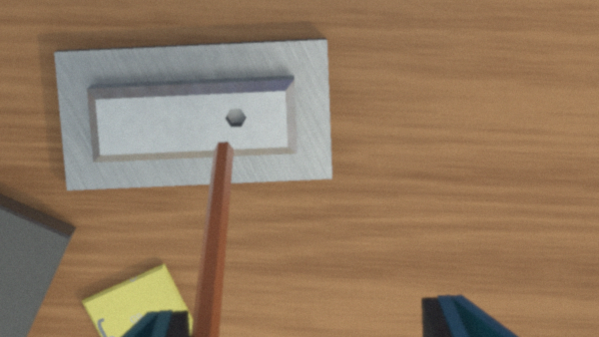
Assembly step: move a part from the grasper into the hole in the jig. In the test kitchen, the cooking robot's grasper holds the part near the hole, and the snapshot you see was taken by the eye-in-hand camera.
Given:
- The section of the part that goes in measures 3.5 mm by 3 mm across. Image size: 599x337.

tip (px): (223, 149)
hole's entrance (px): (235, 118)
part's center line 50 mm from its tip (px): (209, 292)
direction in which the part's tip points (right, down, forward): [-0.01, -0.36, 0.93]
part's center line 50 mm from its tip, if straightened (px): (203, 237)
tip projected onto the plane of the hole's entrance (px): (230, 122)

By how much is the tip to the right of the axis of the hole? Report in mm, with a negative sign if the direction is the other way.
-1.1

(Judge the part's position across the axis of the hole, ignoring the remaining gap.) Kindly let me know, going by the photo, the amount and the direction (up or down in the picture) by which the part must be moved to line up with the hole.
Up, 0.9 mm

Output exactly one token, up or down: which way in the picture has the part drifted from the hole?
down

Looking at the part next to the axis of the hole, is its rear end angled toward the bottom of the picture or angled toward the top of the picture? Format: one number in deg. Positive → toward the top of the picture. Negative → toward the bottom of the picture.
-9.0

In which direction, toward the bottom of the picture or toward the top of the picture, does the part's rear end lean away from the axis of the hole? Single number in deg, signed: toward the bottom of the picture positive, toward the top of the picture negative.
9.0
